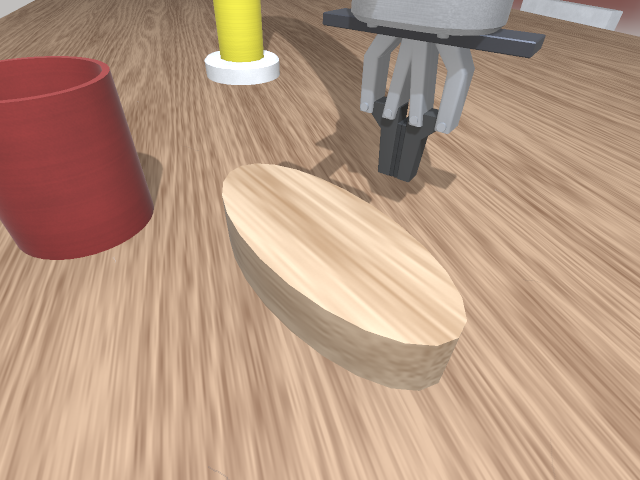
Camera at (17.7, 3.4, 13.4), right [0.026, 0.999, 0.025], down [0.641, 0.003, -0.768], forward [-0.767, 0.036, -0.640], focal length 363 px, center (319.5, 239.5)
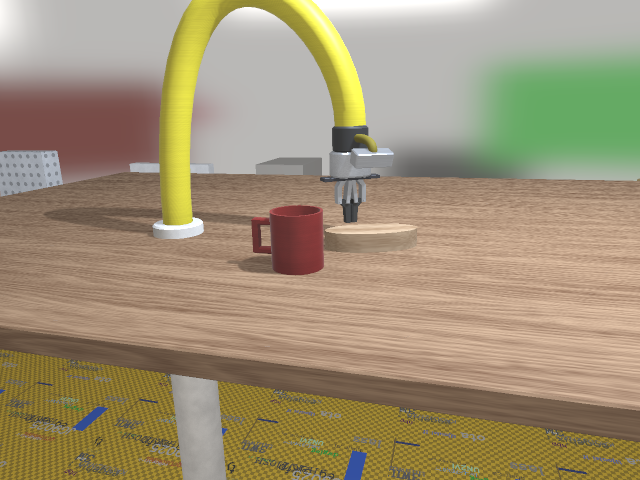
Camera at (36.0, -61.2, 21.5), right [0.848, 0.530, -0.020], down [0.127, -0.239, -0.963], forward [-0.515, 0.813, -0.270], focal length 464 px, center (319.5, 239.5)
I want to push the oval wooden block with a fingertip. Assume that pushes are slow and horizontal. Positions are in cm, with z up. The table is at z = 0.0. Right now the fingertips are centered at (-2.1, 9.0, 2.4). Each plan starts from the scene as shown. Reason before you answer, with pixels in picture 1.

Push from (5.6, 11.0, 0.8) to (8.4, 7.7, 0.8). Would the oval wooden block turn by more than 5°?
Center of mass: (320, 253)
Path: (462, 280) to (408, 328)
Looking along the push, its line passes 5.4 cm left of the center of mass.
Pushing on the left turns it clockwise.
Answer: Yes.

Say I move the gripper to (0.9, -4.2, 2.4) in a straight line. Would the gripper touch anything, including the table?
Path of the gripper's tip: (396, 173) to (166, 198)
Height above the table: 2.4 cm to 2.4 cm
After 4.9 cm, a finger hits the oval wooden block at (318, 187).
Answer: Yes

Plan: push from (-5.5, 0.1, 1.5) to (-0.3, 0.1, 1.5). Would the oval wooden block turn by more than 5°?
Center of mass: (320, 253)
Path: (259, 158) to (250, 200)
Looking along the push, its line passes 4.0 cm right of the center of mass.
Pushing on the right turns it counterclockwise.
Answer: Yes.
